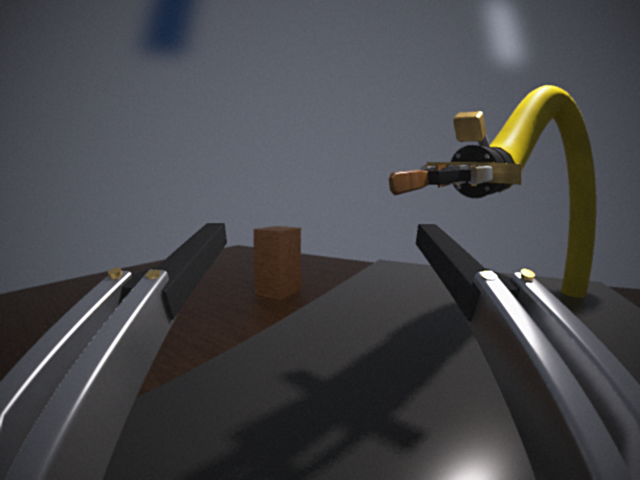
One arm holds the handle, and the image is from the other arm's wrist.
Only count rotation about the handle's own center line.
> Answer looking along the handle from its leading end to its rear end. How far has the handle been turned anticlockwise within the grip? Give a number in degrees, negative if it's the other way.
+5
